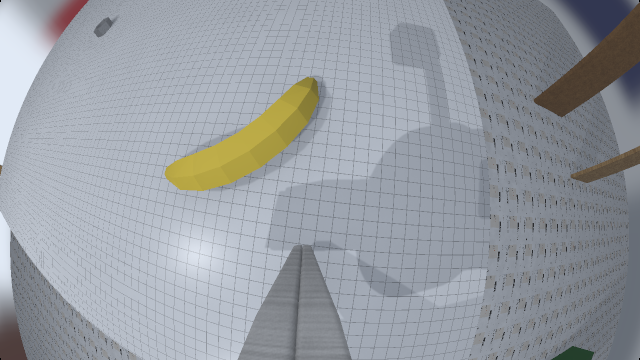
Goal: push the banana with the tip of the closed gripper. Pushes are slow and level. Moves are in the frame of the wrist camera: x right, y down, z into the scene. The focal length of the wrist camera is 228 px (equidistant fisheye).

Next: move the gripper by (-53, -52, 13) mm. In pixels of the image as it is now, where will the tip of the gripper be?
(219, 157)

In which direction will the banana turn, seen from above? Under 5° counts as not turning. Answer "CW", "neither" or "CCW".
CW

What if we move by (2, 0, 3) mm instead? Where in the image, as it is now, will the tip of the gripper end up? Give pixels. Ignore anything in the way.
(306, 247)

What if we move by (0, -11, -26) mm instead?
(298, 241)
